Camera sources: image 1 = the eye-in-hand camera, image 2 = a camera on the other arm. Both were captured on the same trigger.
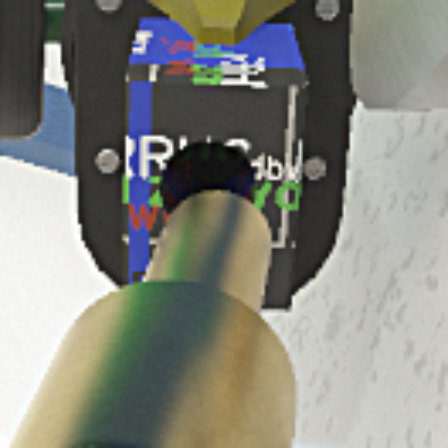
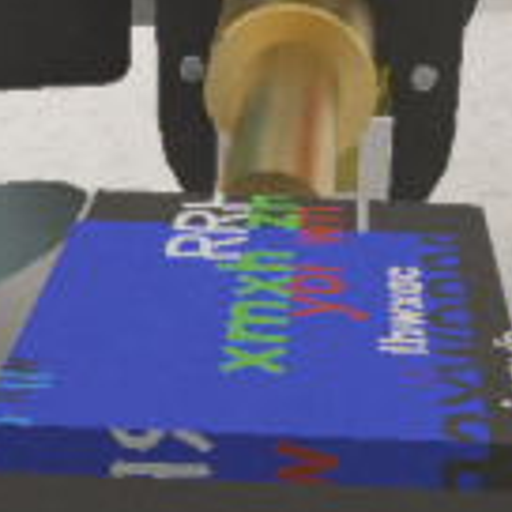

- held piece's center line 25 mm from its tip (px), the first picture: [195, 319]
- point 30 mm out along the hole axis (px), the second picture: [281, 210]
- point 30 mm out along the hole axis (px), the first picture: [207, 257]
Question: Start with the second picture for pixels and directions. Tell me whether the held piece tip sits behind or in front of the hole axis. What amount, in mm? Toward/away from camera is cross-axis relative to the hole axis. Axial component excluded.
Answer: behind, 1.4 mm
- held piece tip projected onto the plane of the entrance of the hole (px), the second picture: [255, 326]
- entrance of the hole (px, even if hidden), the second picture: [267, 315]
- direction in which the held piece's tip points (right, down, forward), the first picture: [0.12, -0.47, 0.88]
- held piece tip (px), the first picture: [217, 243]
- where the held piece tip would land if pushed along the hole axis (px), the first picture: [216, 181]
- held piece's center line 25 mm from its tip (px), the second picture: [282, 142]
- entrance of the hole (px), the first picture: [208, 188]
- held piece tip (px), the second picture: [270, 227]
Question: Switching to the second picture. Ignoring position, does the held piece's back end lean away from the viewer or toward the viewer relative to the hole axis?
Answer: toward
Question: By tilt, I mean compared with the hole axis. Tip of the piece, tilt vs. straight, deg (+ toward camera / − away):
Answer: -6°
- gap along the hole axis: 27.5 mm
